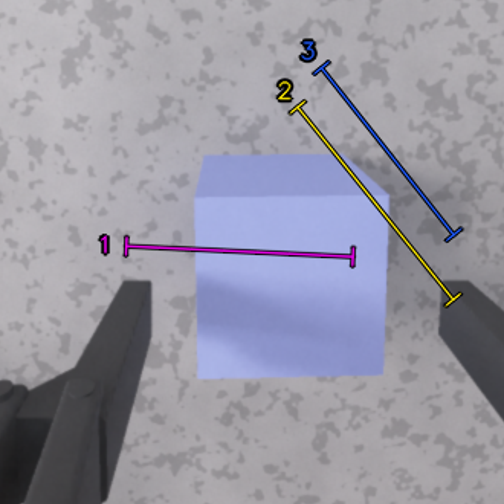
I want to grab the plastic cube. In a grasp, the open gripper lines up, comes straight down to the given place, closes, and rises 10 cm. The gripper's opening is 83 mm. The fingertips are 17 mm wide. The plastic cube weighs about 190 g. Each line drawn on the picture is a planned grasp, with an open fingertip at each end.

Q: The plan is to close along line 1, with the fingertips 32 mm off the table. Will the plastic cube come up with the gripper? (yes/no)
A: no
